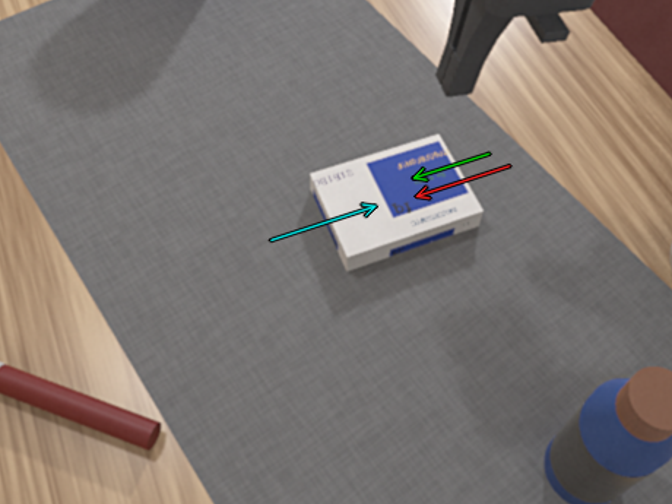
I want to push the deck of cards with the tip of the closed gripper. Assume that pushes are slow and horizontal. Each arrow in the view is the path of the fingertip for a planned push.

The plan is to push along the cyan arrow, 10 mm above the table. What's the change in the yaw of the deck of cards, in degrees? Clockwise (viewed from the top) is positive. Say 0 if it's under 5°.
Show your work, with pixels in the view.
The push goes from [270, 240] to [375, 206].
In the view, it goes mostly right.
The center of mass is at [394, 199].
The push's line passes through the center of mass.
Pushing right, through the center of mass, slides it with almost no turn.
Answer: 0
